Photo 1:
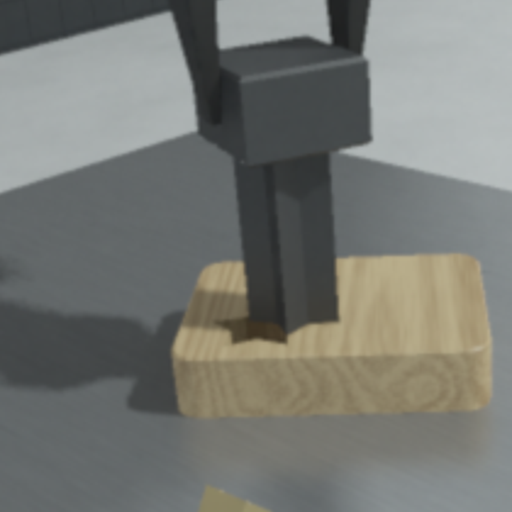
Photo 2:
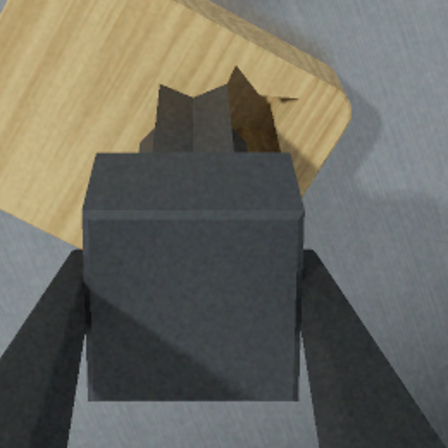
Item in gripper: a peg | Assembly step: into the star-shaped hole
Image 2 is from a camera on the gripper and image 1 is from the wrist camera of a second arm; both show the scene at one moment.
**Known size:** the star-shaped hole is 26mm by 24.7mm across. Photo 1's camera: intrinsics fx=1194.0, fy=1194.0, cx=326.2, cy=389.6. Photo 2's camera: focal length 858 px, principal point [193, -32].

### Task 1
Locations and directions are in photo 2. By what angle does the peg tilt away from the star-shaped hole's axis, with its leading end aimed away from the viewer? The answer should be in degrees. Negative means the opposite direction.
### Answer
0
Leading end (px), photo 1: [297, 315]
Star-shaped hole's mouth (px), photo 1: [259, 326]
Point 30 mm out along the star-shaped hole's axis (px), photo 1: [248, 214]
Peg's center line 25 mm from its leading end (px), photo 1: [289, 223]
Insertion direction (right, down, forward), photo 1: [0.06, 0.88, 0.47]
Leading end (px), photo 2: [193, 126]
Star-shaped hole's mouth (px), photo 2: [242, 123]
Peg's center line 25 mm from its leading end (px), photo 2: [193, 179]
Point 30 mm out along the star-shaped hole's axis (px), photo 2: [251, 188]
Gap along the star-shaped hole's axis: 0.2 mm
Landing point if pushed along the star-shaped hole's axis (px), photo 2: [193, 126]
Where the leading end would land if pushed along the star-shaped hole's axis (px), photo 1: [297, 315]
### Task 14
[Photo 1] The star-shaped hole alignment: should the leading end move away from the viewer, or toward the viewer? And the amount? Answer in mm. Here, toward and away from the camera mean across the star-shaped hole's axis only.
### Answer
Toward, 4.8 mm
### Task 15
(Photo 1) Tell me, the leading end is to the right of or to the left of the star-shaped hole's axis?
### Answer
Right
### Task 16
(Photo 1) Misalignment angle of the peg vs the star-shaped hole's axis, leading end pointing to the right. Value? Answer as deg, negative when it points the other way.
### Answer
0
